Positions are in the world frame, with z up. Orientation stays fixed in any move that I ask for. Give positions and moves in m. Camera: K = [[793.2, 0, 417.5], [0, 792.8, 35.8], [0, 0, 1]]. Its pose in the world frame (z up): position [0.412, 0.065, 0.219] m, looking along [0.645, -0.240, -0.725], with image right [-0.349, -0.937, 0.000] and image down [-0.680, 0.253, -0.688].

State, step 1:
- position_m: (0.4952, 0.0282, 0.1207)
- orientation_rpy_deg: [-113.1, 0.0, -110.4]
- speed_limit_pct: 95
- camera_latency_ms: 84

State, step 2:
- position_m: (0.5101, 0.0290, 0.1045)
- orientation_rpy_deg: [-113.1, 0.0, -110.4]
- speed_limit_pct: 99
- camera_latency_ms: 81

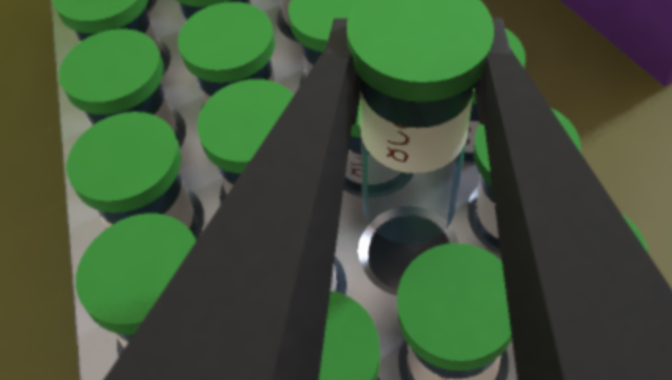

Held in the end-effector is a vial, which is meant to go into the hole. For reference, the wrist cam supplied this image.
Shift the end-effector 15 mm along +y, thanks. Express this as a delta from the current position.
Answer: (0.0000, 0.0150, 0.0000)
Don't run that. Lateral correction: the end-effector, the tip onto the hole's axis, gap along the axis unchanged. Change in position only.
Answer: (0.0059, -0.0019, 0.0000)
